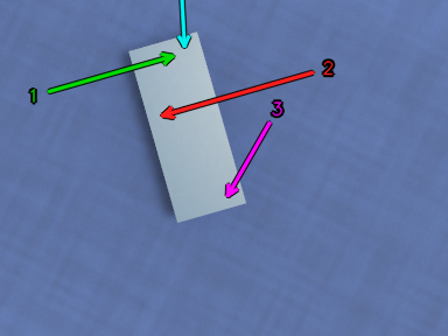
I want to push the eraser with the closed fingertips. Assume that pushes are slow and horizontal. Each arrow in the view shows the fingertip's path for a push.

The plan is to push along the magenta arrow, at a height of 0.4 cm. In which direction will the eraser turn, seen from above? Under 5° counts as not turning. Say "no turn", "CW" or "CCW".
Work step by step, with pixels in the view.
The push goes from (269, 123) to (227, 195).
In the view, it goes mostly down.
The center of mass is at (186, 125).
The push's line passes right of the center of mass.
Pushing down, right of the center of mass, turns it clockwise.
Answer: CW
